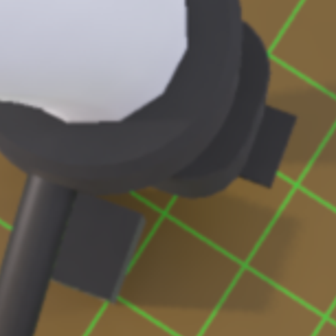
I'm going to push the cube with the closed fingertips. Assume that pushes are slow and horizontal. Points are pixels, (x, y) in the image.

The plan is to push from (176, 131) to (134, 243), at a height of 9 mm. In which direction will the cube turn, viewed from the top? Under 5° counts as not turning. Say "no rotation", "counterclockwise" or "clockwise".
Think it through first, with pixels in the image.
In the image, it goes mostly down.
The center of mass is at (85, 244).
The push's line passes right of the center of mass.
Pushing down, right of the center of mass, turns it clockwise.
Answer: clockwise
